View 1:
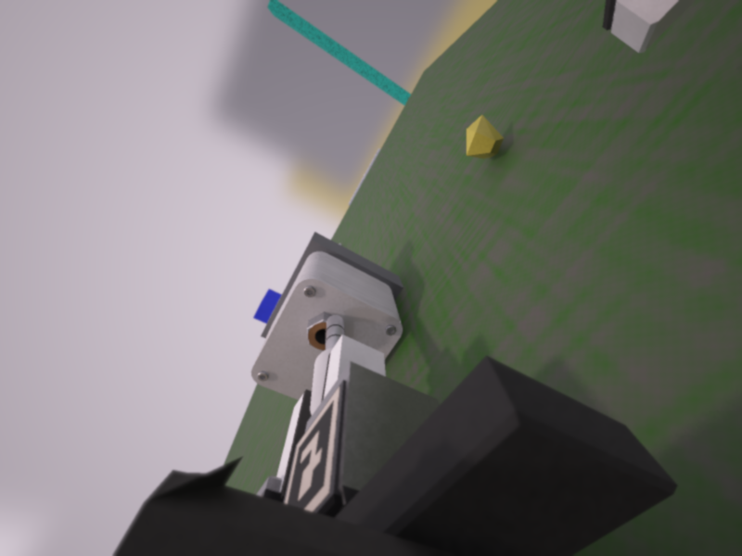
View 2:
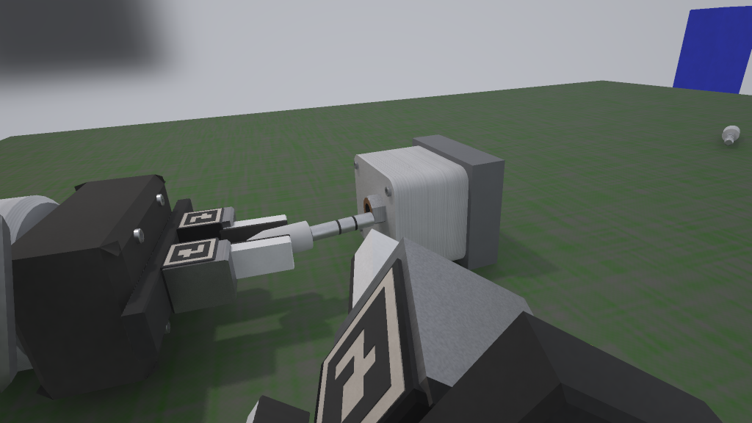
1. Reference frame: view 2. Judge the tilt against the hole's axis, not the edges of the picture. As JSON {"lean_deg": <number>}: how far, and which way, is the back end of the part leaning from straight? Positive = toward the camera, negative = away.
{"lean_deg": 5}
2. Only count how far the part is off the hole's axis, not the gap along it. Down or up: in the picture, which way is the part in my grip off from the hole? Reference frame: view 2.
down
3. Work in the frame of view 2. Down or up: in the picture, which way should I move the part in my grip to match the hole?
up
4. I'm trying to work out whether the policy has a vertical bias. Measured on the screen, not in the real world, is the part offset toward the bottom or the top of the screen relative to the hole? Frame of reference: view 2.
Bottom
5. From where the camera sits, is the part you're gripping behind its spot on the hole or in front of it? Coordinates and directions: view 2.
In front
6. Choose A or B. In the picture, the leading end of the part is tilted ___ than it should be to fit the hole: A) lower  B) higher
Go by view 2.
B
